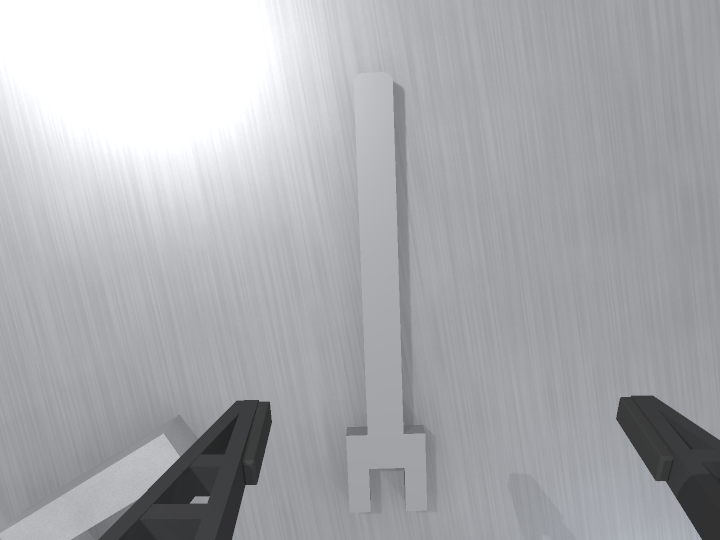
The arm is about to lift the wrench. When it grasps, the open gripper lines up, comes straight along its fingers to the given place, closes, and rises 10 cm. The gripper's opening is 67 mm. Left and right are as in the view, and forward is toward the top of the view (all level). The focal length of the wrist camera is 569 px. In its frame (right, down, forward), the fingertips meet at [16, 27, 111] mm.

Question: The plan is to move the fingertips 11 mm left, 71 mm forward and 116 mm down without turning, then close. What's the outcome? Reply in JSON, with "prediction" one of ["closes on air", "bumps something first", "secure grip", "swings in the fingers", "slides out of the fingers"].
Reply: {"prediction": "closes on air"}

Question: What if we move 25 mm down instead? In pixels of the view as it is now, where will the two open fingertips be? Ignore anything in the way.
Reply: [289, 370] and [571, 367]
